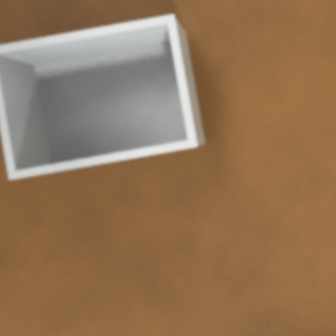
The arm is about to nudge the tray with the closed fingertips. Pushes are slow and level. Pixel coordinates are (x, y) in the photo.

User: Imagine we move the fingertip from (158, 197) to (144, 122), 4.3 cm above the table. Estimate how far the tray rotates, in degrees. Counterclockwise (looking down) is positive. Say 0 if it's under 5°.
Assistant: 23
